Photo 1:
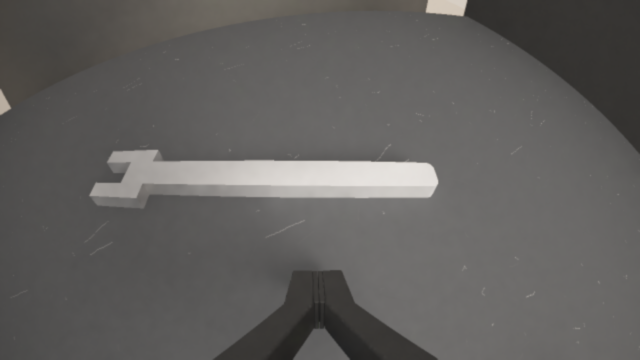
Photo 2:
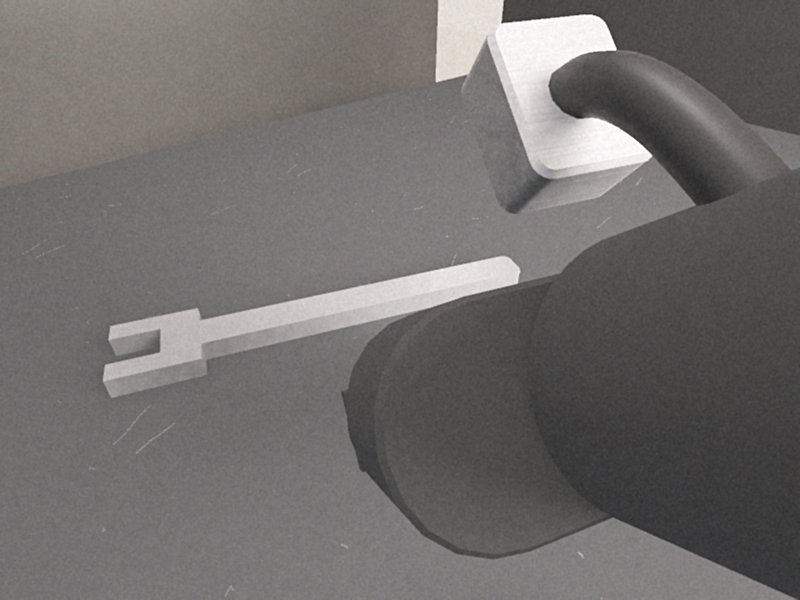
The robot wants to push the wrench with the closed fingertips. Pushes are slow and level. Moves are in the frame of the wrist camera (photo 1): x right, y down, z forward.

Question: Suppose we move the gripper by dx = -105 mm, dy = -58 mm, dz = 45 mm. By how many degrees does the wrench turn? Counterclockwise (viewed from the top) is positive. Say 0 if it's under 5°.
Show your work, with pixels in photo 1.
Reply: The push goes from [317, 282] to [168, 168].
In photo 1, it goes mostly left.
The center of mass is at [233, 178].
The push's line passes below the center of mass.
Pushing left, below the center of mass, turns it clockwise.
Answer: -8
